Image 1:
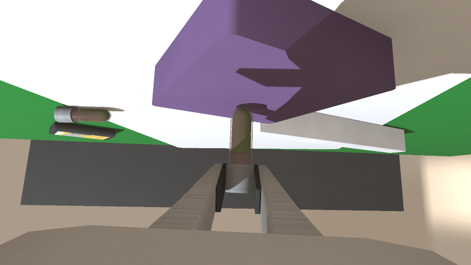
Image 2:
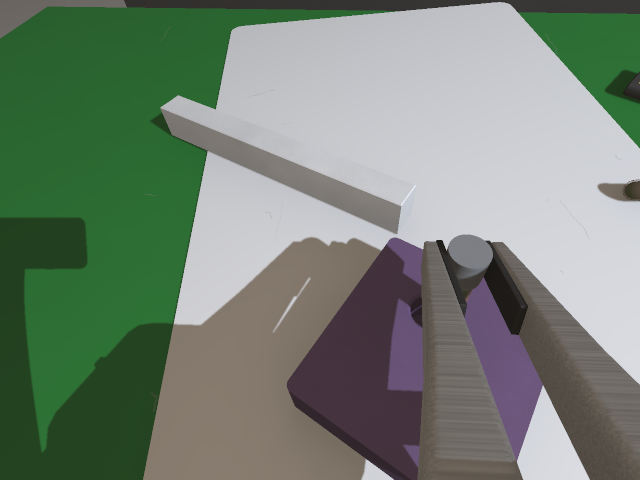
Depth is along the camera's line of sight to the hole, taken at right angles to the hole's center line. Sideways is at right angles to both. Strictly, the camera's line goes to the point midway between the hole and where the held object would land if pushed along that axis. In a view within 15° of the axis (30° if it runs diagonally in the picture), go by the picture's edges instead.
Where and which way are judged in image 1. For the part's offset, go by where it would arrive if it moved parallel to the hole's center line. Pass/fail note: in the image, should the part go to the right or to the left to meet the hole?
To the right

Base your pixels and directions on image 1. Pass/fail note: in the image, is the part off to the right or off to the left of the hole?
Off to the left

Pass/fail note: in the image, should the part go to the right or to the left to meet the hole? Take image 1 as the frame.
To the right

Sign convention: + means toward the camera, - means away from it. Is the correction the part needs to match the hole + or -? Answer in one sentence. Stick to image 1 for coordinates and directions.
The correction is -.

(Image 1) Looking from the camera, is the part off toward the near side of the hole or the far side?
Near side
